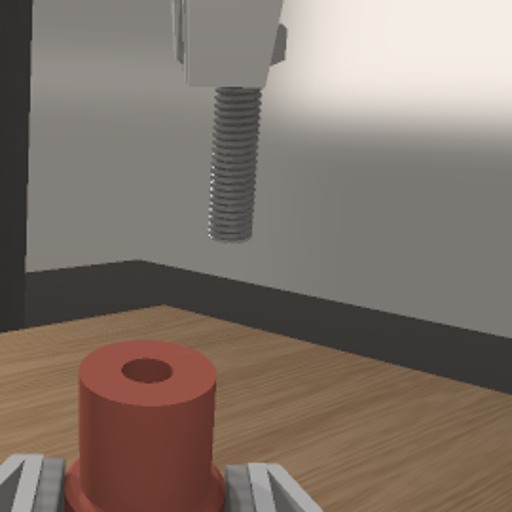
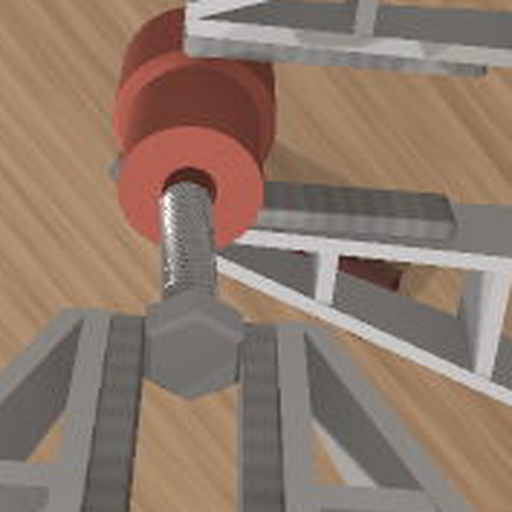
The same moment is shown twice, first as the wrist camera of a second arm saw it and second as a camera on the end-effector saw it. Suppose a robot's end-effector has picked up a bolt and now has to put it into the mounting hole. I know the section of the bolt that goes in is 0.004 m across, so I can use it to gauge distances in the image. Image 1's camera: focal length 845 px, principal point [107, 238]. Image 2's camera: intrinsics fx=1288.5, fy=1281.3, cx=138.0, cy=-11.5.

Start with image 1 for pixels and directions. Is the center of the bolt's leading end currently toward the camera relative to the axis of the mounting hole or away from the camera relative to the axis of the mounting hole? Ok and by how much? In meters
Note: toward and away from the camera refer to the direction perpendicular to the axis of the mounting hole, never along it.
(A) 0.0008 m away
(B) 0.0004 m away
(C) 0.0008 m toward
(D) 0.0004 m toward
A

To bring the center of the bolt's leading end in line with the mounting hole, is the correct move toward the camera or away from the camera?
Toward

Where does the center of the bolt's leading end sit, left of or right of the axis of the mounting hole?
Right

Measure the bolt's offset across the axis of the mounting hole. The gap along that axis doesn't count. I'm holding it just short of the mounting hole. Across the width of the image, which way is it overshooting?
To the right.

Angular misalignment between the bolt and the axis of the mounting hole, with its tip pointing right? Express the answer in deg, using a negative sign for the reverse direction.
0.0

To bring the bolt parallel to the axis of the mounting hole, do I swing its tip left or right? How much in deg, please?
0.0 degrees

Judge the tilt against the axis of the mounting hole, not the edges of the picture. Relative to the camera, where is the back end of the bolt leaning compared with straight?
Toward the camera

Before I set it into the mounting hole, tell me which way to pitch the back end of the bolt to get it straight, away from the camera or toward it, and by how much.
Away from the camera by 3.7°
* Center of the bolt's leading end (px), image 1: [229, 236]
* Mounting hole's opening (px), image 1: [147, 370]
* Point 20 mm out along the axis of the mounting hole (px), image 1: [152, 164]
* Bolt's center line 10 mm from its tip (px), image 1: [236, 126]
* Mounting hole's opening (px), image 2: [189, 191]
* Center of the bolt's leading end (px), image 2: [185, 203]
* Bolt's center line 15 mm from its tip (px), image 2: [191, 326]
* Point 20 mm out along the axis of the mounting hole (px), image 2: [180, 331]
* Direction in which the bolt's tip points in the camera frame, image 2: [0.01, -0.39, 0.92]
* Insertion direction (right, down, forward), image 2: [0.07, -0.38, 0.92]
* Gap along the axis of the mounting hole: 0.0134 m
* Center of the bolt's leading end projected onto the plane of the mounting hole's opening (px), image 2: [191, 120]
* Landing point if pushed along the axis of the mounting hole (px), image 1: [222, 370]

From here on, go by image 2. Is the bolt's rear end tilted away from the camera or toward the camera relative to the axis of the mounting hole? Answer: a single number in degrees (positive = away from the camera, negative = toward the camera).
0.3
